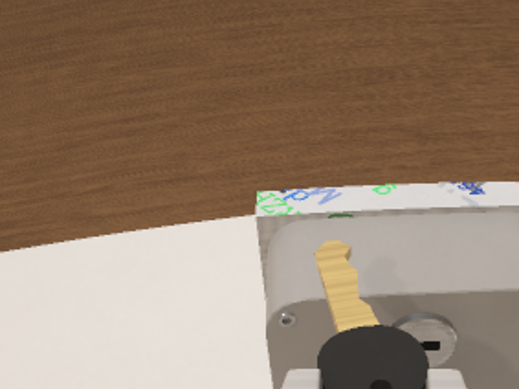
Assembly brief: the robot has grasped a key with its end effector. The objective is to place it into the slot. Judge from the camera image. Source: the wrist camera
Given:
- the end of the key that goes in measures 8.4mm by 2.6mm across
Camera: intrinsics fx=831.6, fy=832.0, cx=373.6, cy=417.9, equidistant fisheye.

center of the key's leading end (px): [331, 245]
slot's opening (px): [422, 346]
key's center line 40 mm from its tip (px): [375, 378]
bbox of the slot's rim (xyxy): [403, 340, 440, 351]
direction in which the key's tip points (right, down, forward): [-0.23, -0.75, 0.62]
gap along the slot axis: 2.1 mm
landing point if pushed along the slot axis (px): [331, 239]

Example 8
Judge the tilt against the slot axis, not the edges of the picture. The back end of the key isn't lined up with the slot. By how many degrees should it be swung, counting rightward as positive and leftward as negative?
-9°

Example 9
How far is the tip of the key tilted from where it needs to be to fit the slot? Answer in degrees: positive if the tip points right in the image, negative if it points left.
-9°

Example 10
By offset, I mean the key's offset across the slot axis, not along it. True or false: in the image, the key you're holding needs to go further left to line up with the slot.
False

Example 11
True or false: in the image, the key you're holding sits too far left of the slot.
True

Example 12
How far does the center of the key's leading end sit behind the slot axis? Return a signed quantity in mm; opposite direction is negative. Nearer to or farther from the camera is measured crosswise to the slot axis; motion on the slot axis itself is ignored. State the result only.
-36.2

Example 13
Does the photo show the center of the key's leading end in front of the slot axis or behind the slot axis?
in front
